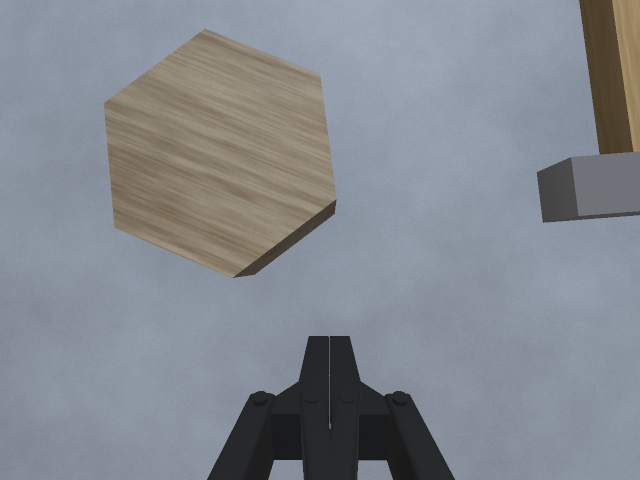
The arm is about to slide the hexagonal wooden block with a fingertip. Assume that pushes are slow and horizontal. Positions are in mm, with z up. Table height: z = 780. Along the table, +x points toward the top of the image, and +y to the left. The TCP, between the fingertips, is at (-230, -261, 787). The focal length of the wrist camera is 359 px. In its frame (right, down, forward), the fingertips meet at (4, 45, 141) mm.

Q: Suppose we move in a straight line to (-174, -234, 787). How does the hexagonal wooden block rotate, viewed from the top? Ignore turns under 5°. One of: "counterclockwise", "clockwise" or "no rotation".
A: no rotation

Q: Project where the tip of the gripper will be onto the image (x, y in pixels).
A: (262, 214)

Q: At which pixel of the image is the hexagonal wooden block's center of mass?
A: (232, 164)

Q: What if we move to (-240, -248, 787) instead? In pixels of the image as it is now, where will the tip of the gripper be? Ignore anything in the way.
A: (298, 380)
